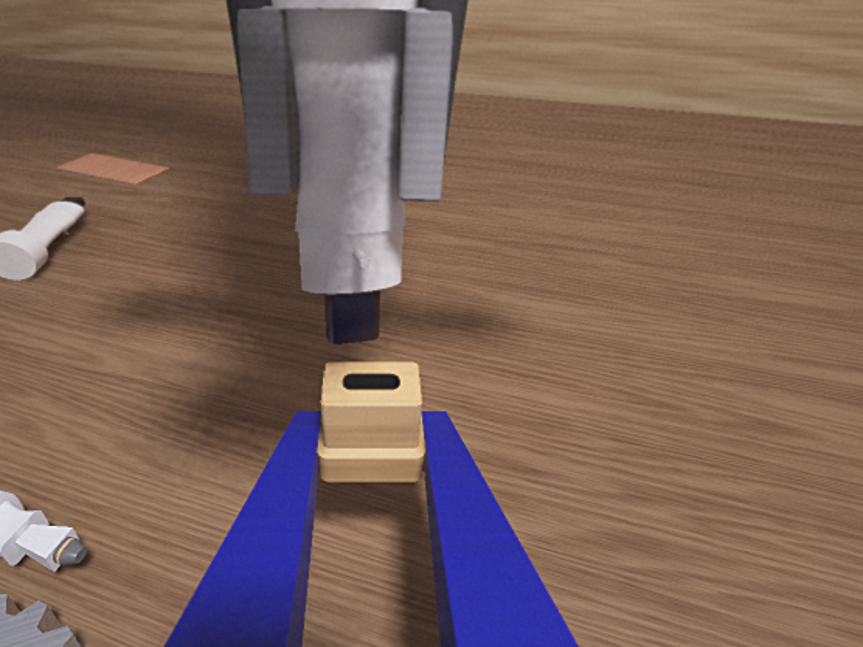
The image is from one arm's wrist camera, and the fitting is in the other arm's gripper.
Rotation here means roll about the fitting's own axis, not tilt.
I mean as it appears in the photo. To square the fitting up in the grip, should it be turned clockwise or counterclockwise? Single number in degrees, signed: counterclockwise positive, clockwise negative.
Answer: -21

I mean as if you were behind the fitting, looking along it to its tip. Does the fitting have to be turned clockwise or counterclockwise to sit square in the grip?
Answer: Clockwise

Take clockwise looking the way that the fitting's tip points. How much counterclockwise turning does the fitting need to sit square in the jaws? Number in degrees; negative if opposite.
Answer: -21

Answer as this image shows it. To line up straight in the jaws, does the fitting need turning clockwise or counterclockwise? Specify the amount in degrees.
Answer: Clockwise, 21 degrees
